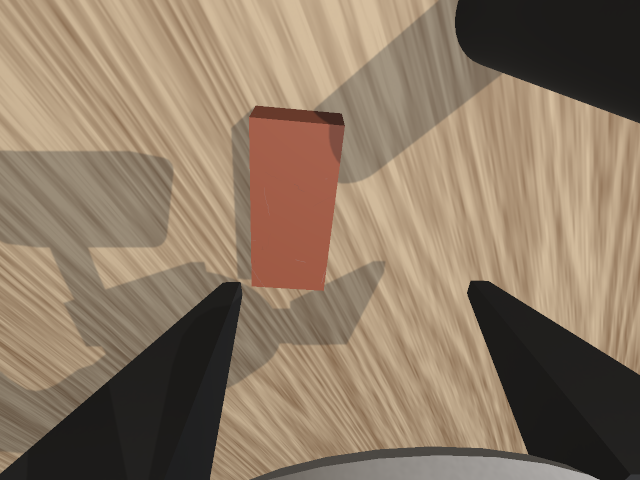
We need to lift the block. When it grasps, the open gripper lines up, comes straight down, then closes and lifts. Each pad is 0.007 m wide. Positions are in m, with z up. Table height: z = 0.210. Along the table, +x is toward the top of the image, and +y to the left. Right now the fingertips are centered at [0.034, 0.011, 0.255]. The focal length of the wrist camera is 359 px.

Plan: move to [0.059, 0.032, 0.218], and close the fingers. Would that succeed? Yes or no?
Yes

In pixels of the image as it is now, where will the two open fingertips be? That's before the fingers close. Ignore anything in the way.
[197, 181] and [399, 181]

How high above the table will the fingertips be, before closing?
0.008 m

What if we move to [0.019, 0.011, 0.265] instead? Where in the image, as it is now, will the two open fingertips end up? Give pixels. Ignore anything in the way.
[241, 338] and [470, 336]

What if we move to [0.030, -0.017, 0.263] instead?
[320, 310] and [555, 309]

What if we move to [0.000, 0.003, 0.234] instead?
[274, 315] and [452, 313]
